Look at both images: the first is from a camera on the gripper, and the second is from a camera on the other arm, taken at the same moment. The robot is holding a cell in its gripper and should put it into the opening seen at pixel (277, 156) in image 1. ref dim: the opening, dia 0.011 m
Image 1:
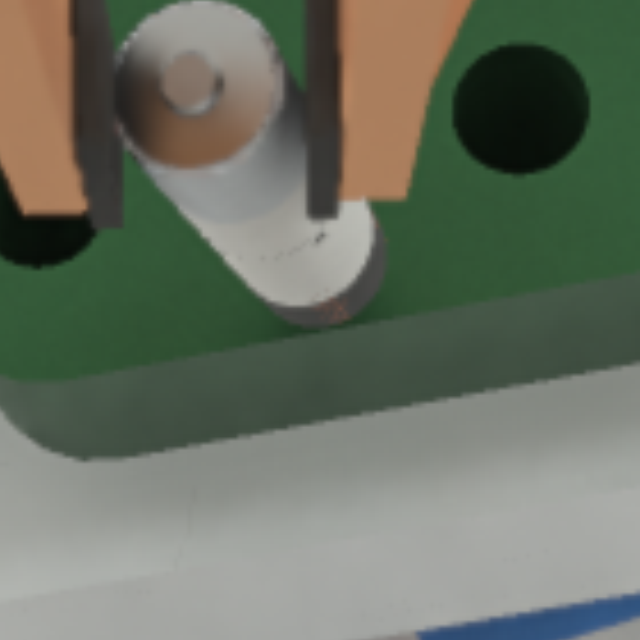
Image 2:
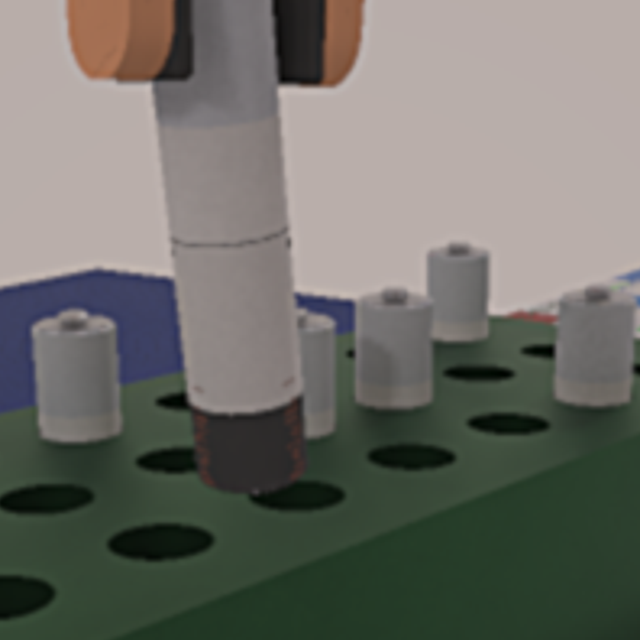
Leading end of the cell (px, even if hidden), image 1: (319,260)
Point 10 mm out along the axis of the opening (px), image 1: (269,114)
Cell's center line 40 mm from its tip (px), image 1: (208,107)
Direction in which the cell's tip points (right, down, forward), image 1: [0.24, 0.05, 0.97]
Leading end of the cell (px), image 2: (253,472)
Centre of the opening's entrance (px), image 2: (161,541)
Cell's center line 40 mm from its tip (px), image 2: (209,28)
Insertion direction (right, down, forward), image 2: [0.01, 0.95, 0.32]
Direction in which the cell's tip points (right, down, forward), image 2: [0.08, 0.90, 0.42]
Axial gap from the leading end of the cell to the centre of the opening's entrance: 9.5 mm
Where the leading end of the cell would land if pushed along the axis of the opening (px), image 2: (255,566)
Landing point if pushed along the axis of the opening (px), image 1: (324,293)
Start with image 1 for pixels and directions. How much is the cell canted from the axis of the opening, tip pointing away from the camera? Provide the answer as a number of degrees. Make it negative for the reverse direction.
2
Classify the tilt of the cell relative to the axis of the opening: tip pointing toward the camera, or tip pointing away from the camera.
Away
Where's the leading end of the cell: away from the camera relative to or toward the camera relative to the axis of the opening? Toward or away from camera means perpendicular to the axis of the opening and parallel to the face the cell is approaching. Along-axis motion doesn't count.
Toward
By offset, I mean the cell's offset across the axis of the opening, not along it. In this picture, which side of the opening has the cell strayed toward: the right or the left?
It has strayed toward the right.
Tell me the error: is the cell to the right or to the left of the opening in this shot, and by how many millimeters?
To the right, 1.8 millimeters
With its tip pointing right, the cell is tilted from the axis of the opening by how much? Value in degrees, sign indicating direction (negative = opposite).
7
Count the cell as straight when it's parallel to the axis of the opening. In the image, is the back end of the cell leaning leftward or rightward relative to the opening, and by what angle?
Leftward, 7°
